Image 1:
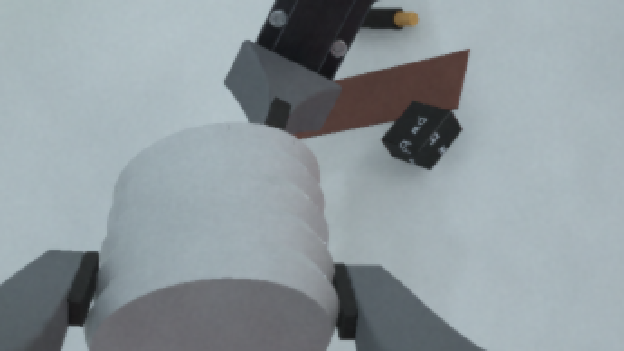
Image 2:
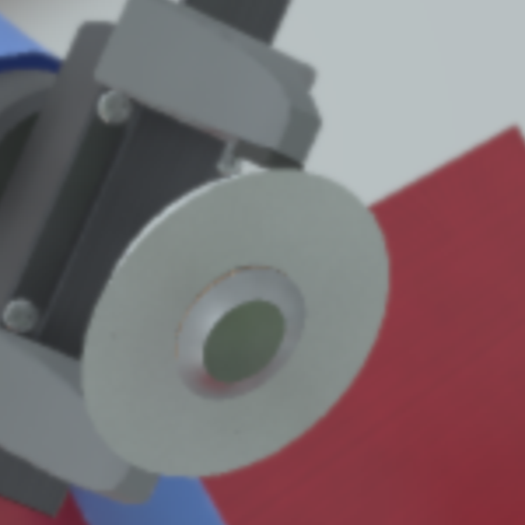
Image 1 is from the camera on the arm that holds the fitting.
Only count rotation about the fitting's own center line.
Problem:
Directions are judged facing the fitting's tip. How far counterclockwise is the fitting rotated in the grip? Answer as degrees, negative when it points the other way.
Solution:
-20
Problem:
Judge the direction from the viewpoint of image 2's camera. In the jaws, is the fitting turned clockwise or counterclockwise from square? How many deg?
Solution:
20° clockwise
